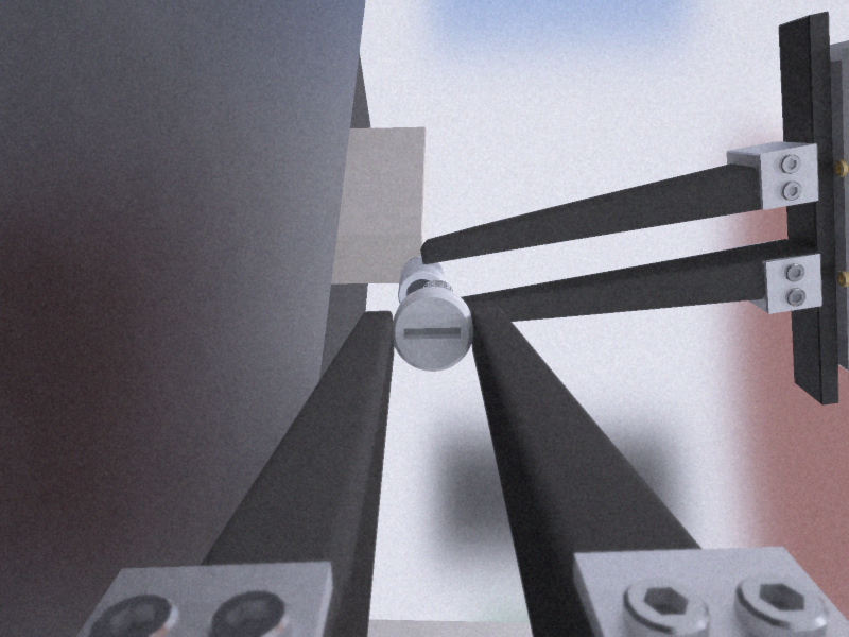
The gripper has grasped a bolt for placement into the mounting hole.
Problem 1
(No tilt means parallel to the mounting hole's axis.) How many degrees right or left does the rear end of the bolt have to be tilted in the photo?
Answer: 3° right.
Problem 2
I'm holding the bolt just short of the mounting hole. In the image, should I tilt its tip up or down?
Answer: Up
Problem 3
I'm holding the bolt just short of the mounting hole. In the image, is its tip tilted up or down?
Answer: Down
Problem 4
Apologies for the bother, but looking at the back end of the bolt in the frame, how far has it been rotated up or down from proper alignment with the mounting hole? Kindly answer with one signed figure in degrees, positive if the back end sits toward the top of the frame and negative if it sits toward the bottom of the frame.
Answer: +2°
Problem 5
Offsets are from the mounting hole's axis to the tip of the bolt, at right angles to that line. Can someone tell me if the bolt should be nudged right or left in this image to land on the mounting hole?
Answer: It should be nudged left.
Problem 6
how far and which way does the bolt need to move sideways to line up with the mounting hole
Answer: 4 mm left
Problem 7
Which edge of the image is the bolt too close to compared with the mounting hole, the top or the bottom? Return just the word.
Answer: top
